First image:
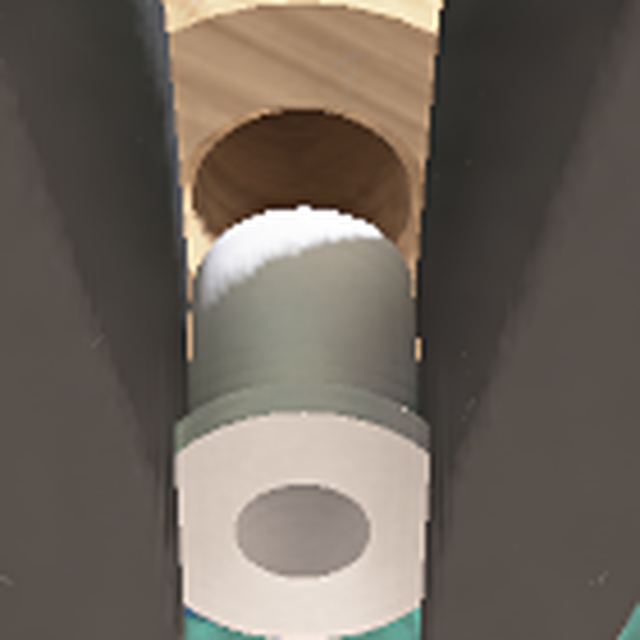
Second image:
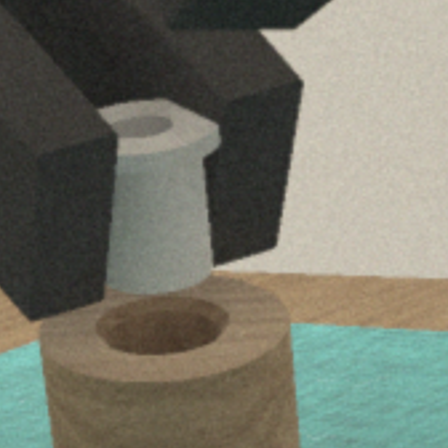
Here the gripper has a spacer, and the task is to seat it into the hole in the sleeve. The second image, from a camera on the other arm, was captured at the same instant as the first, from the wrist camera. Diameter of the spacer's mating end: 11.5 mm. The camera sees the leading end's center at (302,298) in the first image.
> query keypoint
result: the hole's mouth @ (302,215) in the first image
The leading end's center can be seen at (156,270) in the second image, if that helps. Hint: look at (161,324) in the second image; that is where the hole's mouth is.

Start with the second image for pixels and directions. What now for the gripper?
It's lined up and straight, so slide it straight in.
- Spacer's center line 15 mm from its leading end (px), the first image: (302,512)
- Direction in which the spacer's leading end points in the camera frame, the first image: [0.00, -0.82, 0.57]
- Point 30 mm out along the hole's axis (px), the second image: (132,60)
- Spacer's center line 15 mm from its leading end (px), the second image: (141,138)
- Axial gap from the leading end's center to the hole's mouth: 6.4 mm
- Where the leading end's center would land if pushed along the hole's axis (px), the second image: (161,324)
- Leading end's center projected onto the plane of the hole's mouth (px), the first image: (302,215)
